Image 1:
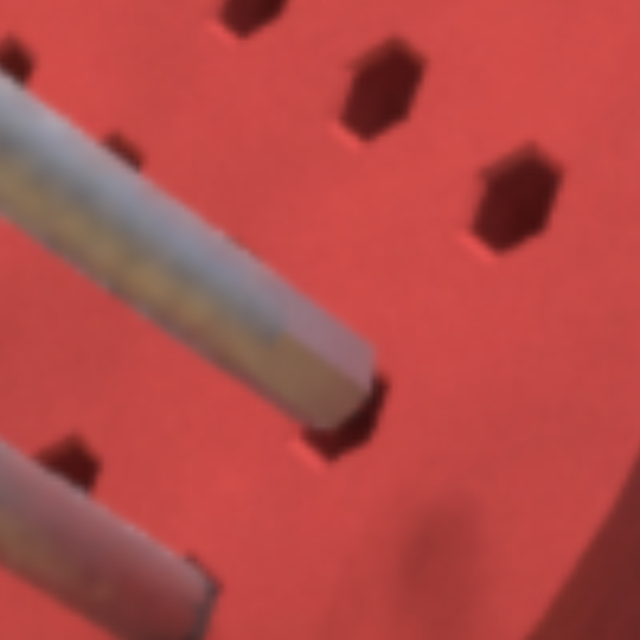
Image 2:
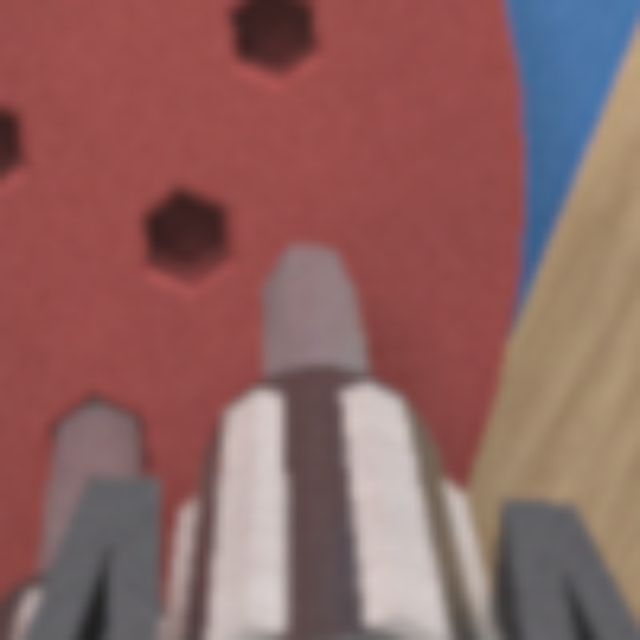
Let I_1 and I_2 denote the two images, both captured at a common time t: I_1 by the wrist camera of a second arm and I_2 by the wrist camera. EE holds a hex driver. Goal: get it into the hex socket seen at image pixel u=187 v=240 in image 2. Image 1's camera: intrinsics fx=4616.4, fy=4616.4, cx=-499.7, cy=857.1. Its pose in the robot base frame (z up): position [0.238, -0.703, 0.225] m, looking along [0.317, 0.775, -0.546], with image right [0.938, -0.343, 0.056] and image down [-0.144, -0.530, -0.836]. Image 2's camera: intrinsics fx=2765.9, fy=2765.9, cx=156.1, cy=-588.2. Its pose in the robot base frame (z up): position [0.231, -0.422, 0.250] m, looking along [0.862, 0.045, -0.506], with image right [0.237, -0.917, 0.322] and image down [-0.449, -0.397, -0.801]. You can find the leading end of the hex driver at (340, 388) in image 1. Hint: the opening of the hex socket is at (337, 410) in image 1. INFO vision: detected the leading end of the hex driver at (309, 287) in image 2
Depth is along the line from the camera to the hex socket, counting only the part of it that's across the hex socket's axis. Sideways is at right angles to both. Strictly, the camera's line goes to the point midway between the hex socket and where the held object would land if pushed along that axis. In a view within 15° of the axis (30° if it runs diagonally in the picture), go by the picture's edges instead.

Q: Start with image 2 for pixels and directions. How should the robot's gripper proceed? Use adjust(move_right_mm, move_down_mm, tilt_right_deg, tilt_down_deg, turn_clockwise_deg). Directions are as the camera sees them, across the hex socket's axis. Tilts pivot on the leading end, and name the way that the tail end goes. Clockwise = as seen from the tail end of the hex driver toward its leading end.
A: adjust(-10.2, -2.0, 2, 1, 20)
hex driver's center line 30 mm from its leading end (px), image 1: (54, 184)
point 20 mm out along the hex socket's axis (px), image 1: (164, 288)
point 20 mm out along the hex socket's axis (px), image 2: (189, 287)
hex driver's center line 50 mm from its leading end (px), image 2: (317, 425)
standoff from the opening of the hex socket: 10.1 mm
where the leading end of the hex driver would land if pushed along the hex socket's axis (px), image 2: (303, 263)
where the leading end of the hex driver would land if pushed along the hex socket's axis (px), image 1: (426, 449)
